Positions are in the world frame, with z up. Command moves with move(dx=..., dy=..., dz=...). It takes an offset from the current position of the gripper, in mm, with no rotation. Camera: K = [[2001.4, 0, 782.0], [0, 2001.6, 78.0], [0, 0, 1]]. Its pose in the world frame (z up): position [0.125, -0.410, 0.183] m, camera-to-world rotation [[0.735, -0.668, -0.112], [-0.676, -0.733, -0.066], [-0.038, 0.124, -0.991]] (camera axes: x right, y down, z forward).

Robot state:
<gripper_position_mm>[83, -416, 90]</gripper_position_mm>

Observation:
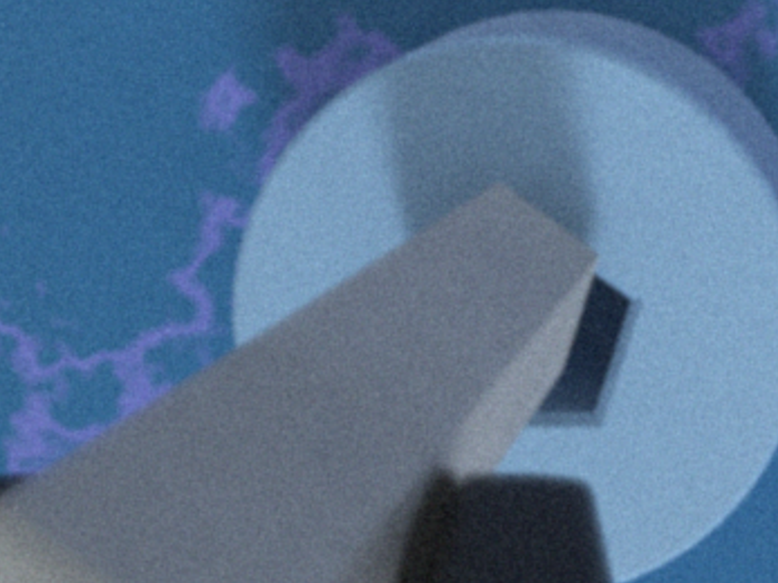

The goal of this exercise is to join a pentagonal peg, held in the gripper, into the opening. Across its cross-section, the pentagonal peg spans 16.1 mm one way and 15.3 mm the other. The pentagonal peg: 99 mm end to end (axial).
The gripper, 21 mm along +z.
move(dx=0, dy=0, dz=21)
